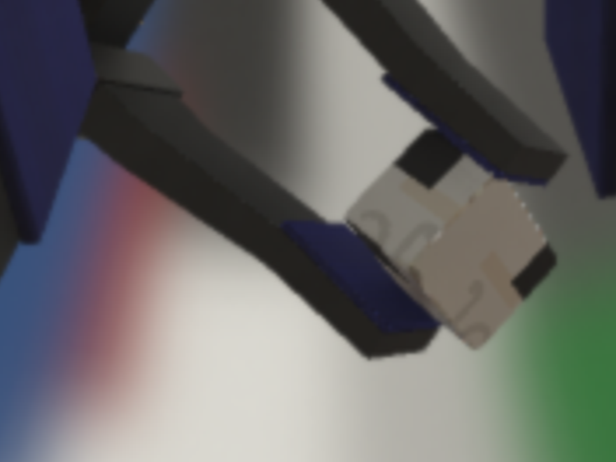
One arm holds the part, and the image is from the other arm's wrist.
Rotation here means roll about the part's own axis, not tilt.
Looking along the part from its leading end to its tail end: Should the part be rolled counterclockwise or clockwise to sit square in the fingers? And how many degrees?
23.5 deg counterclockwise

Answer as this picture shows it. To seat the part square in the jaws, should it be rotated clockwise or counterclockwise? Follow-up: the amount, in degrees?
23.5 deg counterclockwise
